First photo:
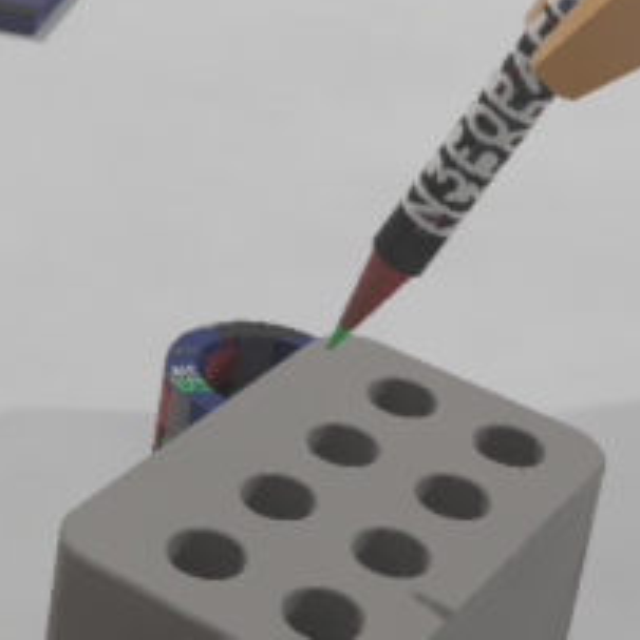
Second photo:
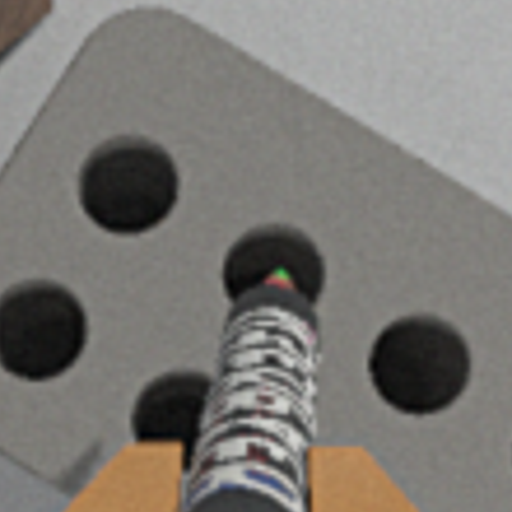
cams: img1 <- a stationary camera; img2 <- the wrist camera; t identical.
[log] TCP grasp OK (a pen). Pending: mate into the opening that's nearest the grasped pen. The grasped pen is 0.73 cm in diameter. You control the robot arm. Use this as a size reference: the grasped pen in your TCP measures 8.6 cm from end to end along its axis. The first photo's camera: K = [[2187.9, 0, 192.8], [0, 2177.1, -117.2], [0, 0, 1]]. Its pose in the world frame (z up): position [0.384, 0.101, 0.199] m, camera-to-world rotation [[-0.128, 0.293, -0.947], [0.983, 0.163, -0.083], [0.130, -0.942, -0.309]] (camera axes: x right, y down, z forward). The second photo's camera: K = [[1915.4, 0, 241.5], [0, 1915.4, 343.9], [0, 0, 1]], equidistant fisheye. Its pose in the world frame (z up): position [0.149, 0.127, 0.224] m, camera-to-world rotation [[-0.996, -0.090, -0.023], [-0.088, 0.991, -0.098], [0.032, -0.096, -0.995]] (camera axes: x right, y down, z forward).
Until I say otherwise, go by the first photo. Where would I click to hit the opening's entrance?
(278, 496)

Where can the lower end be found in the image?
(329, 348)

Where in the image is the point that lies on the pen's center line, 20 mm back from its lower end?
(416, 231)

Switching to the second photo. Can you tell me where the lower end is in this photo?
(280, 275)

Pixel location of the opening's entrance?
(272, 274)

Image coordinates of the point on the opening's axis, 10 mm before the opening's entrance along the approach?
(278, 259)

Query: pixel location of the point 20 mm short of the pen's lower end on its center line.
(269, 346)

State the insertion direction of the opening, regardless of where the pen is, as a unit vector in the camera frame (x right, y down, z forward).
[-0.03, 0.10, 0.99]

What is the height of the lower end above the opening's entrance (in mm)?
22.3

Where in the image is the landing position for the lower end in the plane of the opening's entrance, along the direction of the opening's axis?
(268, 306)

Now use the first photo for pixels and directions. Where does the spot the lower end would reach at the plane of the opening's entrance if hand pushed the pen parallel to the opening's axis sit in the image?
(302, 501)

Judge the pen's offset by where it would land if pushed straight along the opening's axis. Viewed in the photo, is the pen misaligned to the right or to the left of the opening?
Right

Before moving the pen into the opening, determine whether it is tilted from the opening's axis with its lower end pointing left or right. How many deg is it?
23° left

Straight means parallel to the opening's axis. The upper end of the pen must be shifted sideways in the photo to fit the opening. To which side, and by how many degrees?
Left, 23°

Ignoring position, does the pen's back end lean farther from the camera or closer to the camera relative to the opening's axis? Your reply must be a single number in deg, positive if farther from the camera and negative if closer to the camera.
-3

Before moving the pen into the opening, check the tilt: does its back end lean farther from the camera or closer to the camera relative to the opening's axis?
closer

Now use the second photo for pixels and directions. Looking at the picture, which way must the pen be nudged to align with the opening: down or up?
Up

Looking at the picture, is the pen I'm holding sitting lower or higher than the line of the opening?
lower

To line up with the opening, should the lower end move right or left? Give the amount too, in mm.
0.5 mm right
